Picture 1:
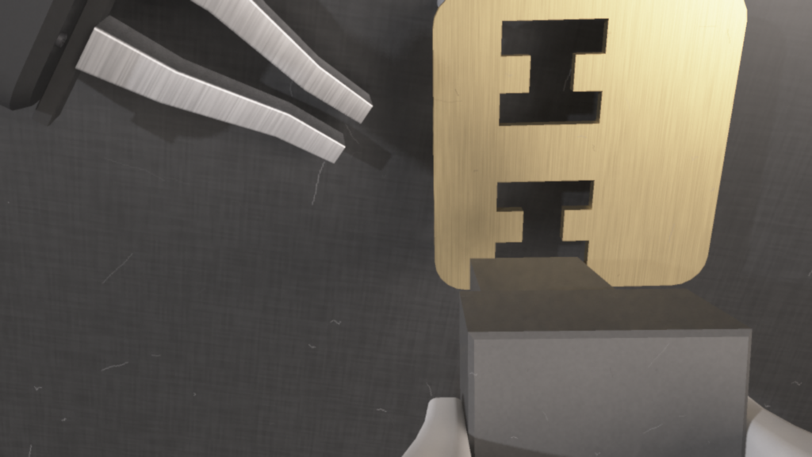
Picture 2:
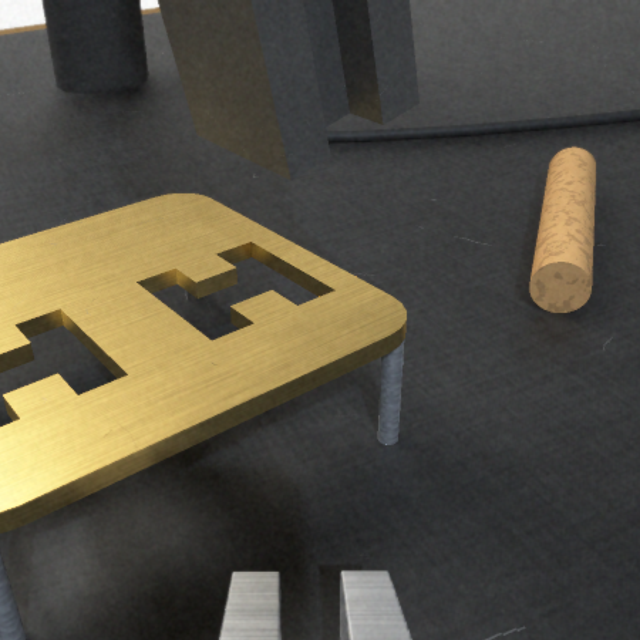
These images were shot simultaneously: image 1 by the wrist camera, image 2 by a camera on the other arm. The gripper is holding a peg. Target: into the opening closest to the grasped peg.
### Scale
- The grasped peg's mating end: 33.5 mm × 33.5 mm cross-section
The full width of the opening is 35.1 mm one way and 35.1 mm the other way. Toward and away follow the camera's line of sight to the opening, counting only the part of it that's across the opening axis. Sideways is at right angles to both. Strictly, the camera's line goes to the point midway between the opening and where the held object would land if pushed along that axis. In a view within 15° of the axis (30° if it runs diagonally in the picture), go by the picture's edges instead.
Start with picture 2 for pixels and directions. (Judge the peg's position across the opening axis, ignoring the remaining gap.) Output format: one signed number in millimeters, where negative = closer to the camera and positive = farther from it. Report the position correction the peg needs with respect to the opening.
4.8

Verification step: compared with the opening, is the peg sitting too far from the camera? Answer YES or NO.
NO

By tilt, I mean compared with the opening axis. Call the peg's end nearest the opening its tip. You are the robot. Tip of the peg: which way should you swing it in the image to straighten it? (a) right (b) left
b

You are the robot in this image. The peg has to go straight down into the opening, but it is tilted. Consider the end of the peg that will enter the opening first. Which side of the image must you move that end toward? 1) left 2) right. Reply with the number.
1

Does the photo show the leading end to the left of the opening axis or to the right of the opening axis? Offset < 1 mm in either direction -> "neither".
right

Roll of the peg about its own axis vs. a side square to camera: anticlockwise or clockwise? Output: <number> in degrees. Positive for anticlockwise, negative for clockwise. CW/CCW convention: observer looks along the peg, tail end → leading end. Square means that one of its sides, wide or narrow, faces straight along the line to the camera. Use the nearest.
+34

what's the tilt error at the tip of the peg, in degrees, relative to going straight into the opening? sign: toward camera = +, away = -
-9°

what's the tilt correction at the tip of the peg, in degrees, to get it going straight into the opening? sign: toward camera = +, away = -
+9°
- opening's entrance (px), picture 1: (543, 226)
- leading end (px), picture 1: (522, 309)
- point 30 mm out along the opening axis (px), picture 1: (561, 260)
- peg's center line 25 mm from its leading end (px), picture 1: (536, 334)
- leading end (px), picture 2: (303, 119)
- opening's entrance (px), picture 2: (233, 286)
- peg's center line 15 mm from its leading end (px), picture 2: (290, 51)
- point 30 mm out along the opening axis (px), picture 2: (225, 168)
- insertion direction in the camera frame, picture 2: [0.06, 0.84, 0.53]
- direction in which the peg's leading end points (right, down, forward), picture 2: [0.23, 0.73, 0.64]
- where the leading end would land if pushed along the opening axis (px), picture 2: (306, 292)
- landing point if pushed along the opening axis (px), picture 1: (504, 255)
